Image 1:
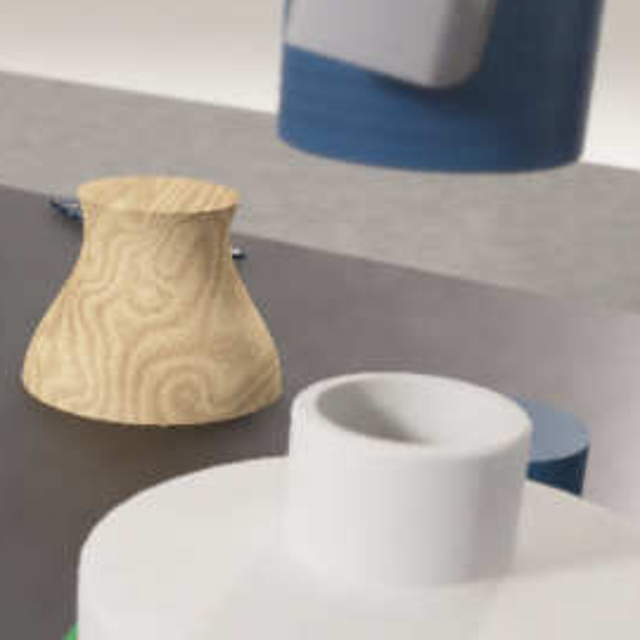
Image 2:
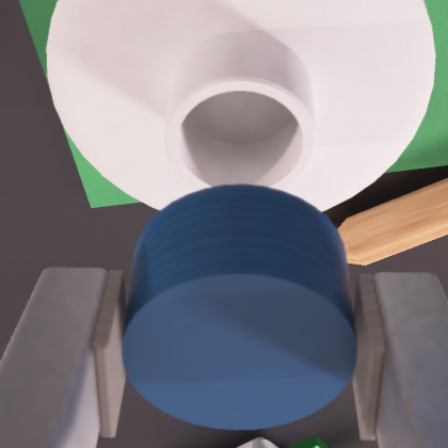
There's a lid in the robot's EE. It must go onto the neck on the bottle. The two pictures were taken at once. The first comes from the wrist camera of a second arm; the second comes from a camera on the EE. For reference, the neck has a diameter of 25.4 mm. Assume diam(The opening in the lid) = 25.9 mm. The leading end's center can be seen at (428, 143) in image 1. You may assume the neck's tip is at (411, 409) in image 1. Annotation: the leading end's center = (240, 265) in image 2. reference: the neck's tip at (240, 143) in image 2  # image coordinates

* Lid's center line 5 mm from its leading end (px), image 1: (433, 91)
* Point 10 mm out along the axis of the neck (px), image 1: (421, 319)
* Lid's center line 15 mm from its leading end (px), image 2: (239, 344)
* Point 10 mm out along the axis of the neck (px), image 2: (240, 181)
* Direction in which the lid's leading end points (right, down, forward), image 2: [-0.01, -0.64, 0.77]
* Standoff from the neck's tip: 28.1 mm
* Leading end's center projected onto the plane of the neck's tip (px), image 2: (241, 148)
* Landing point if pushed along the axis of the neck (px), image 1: (401, 408)
